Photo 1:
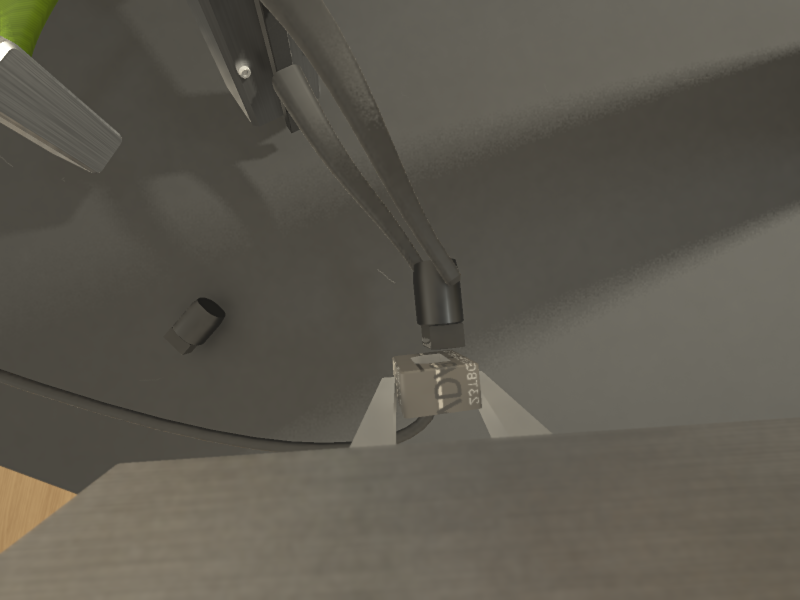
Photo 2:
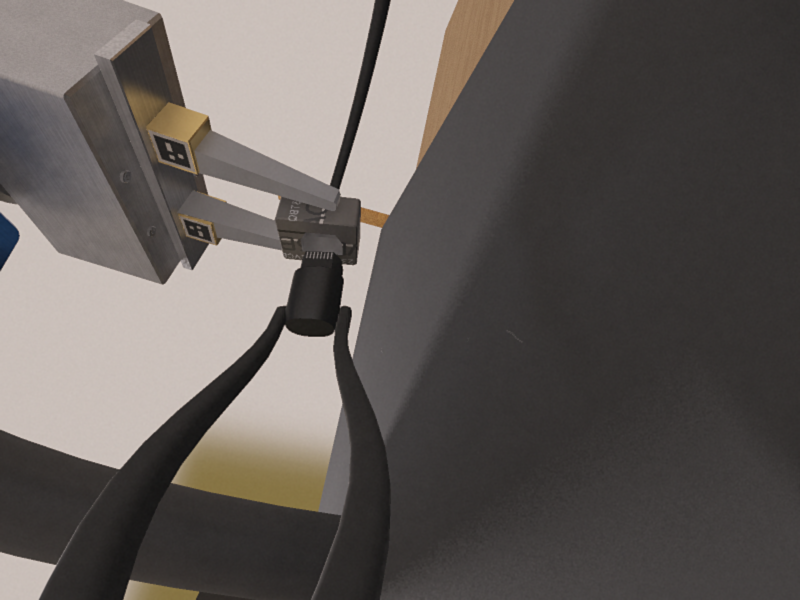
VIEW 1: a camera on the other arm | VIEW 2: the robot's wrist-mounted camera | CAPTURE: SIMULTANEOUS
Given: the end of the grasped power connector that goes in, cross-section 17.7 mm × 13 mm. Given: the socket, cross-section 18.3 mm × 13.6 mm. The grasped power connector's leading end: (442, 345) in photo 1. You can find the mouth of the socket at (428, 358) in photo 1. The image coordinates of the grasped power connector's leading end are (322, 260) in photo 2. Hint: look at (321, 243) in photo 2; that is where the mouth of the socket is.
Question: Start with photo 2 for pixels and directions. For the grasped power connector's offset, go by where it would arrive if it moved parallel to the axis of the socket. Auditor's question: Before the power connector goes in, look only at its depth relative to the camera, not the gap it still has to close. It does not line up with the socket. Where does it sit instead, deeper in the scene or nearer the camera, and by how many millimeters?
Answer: Deeper in the scene, 6.0 mm
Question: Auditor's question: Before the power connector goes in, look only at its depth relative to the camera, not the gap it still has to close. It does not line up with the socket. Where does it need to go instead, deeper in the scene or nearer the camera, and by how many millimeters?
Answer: Nearer the camera, 6.0 mm
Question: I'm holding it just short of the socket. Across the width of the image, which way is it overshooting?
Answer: To the right.
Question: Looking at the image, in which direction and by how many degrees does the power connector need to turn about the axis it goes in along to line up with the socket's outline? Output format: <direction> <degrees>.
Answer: clockwise 5
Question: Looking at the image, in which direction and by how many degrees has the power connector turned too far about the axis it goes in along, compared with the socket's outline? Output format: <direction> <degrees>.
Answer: counterclockwise 5
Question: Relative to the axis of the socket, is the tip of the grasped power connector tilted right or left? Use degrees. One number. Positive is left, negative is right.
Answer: 0
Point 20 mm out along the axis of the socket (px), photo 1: (424, 310)
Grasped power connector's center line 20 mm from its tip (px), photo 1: (437, 297)
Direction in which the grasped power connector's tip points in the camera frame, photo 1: [0.09, 1.00, -0.01]
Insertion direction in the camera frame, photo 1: [0.09, 1.00, -0.01]
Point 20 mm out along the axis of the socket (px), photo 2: (314, 280)
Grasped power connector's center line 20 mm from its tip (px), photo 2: (315, 297)
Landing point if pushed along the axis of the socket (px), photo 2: (323, 252)
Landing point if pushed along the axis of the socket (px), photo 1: (443, 356)
